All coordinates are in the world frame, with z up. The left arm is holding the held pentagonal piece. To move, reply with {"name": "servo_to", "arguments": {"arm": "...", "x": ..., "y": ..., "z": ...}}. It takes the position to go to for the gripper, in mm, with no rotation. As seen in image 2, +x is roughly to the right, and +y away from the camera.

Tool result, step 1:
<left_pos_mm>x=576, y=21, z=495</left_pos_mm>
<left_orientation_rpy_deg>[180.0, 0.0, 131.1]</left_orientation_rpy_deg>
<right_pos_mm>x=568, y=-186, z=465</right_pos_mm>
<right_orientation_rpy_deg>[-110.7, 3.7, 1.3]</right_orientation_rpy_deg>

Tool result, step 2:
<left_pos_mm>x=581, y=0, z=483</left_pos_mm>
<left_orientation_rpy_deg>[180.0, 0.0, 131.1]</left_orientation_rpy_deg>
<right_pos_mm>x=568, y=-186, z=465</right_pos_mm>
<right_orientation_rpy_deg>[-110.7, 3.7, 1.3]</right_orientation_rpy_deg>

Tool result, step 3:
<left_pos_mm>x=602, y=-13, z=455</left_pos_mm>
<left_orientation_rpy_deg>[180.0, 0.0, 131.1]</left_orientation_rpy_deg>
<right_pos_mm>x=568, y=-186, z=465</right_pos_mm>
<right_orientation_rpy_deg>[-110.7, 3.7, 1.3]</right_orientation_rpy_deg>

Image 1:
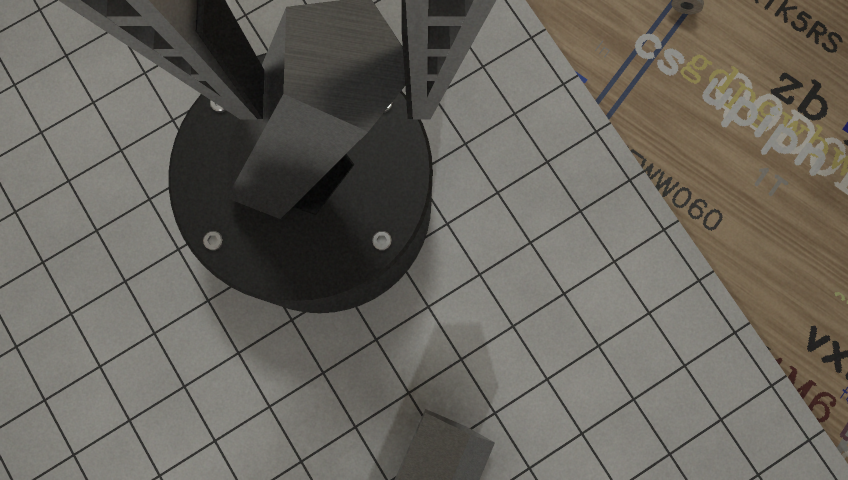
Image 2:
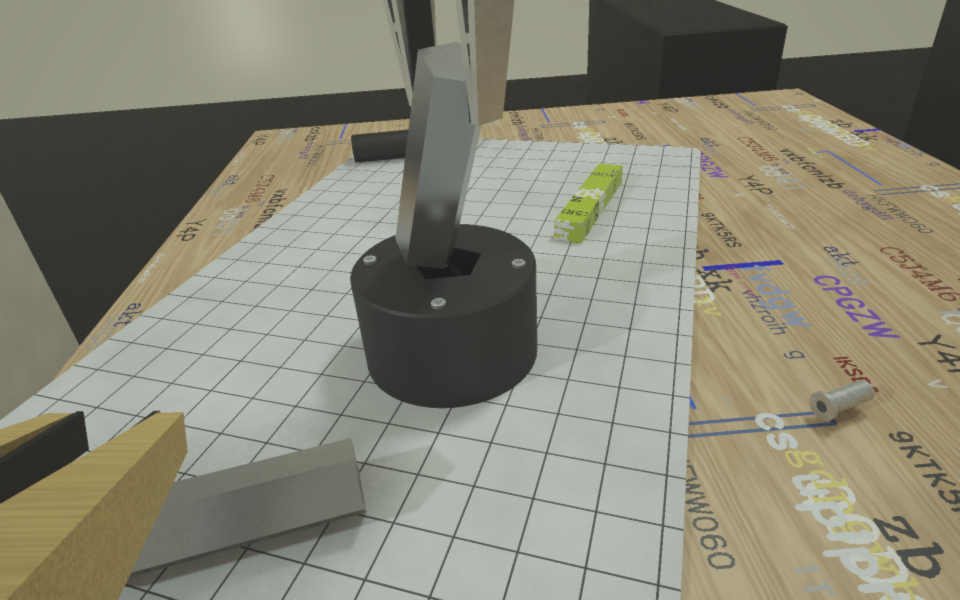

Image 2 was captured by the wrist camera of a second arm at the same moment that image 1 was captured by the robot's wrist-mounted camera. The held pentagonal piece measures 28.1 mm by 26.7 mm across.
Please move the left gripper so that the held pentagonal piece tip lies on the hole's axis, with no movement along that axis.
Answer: {"name": "servo_to", "arguments": {"arm": "left", "x": 612, "y": -17, "z": 455}}
